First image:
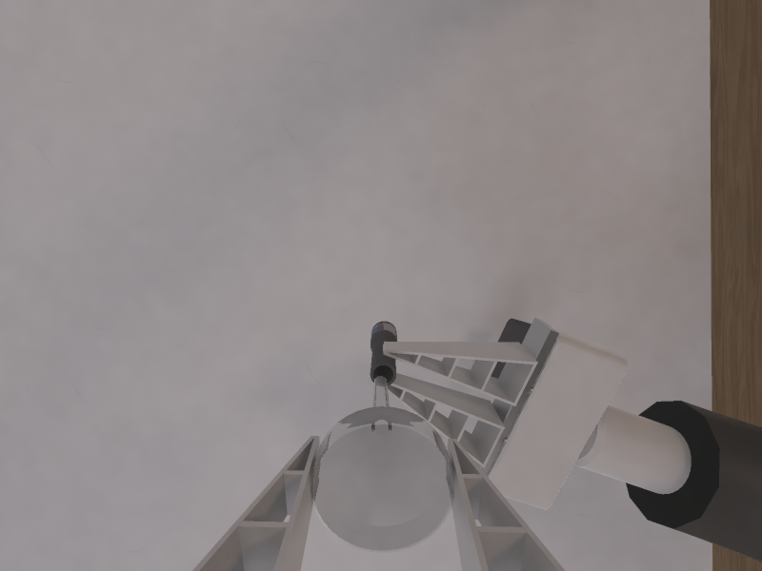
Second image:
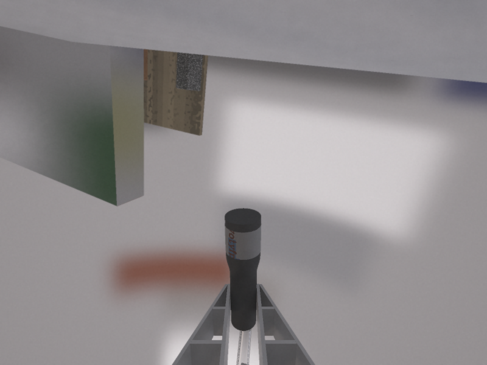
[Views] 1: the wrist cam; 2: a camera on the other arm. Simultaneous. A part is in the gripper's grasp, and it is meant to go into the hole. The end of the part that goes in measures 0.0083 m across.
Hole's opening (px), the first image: [383, 374]
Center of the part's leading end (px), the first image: [380, 381]
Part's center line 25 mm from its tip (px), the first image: [381, 404]
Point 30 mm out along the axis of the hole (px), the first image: [382, 403]
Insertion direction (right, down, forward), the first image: [0.01, -0.23, 0.97]
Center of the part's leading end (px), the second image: [245, 327]
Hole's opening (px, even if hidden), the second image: [243, 319]
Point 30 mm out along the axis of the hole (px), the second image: [243, 358]
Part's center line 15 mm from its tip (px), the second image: [244, 346]
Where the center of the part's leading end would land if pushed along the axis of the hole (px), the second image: [245, 318]
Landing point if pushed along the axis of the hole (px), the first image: [380, 376]
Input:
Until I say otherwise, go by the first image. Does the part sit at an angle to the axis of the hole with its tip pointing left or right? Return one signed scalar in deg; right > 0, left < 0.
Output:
-1
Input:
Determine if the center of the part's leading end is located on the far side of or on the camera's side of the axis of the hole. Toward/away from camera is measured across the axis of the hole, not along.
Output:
Far side
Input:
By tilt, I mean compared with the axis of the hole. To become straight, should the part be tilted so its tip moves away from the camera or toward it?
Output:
It should be tilted so its tip moves toward the camera.
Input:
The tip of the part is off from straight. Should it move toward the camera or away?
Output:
toward
